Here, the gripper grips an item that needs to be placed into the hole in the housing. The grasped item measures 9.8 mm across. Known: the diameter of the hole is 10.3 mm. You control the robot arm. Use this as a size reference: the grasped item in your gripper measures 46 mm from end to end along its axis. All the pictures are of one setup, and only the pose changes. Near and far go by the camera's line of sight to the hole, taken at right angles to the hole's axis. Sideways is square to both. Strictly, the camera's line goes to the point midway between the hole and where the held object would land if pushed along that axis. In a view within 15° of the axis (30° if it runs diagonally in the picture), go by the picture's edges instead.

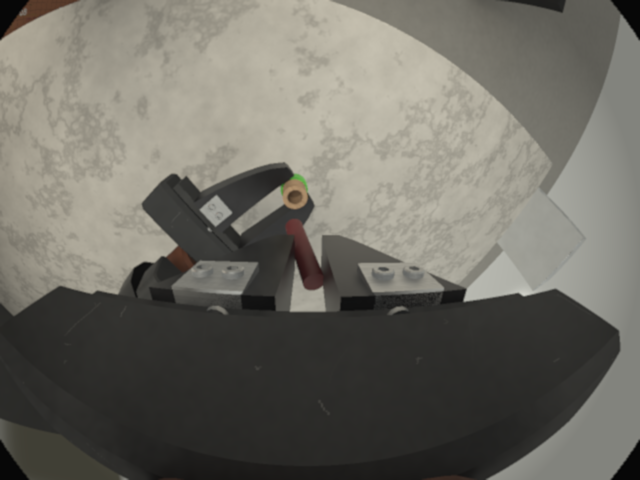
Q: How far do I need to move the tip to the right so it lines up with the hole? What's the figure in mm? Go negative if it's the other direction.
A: +2.5
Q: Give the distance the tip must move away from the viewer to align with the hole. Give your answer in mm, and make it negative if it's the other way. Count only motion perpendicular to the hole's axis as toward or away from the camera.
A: -4.4
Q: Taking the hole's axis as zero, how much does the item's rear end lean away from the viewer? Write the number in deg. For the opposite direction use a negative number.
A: +2
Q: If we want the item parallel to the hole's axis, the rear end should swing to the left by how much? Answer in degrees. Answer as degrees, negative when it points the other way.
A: +8

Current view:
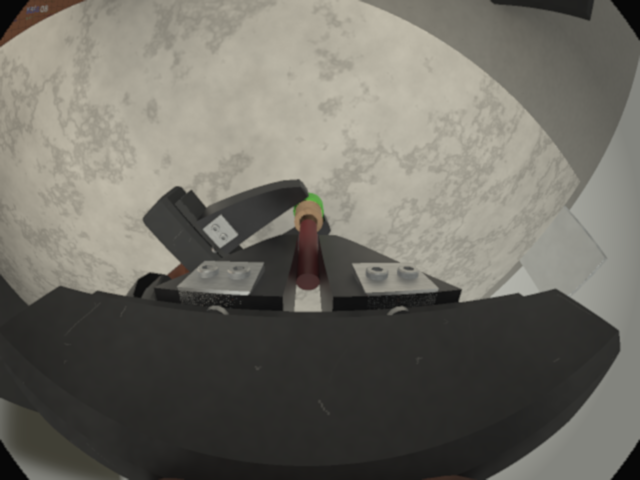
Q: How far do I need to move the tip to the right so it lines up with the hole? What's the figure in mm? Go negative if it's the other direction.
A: 0.0
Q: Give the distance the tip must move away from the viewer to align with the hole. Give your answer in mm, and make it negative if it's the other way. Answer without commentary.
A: 0.0
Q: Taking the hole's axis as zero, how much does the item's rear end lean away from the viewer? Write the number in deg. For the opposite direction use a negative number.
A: 0
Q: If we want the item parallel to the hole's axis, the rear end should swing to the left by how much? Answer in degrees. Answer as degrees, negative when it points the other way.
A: 0

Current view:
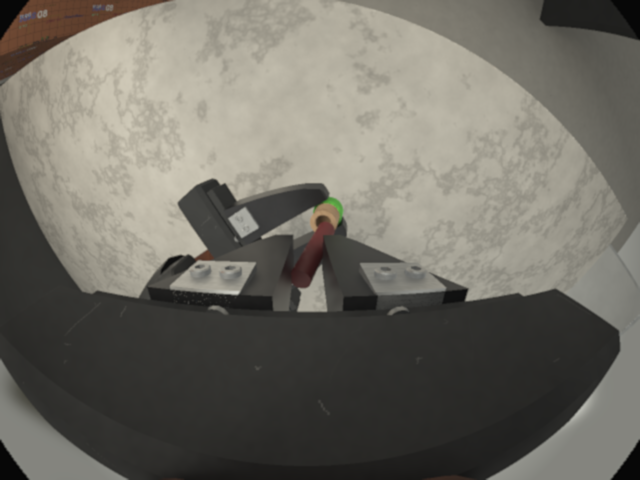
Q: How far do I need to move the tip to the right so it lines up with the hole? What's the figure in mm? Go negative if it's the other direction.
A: -3.2
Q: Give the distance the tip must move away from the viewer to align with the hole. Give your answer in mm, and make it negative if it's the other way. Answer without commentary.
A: +2.8
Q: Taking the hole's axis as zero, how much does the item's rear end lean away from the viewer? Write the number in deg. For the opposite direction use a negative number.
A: +3
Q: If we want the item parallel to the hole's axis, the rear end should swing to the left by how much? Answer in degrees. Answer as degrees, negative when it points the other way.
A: -3

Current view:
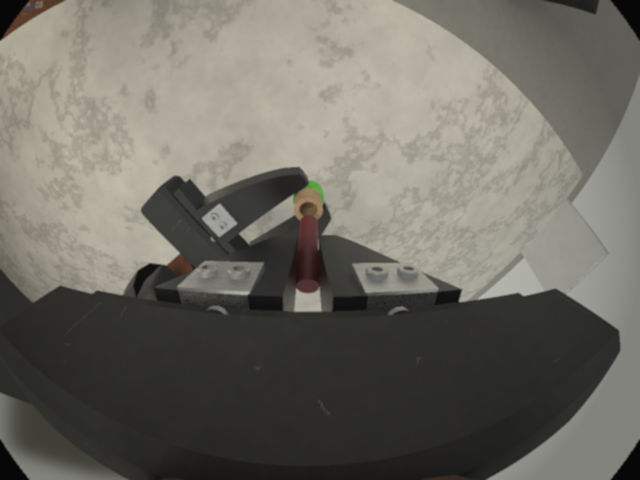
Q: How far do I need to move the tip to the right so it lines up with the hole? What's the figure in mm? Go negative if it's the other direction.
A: -0.4
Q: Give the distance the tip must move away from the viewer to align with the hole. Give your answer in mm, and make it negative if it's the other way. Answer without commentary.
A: -3.6
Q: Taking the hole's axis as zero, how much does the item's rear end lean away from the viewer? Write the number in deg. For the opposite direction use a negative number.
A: +5
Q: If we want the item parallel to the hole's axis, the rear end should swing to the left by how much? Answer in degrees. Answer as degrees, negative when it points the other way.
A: 0
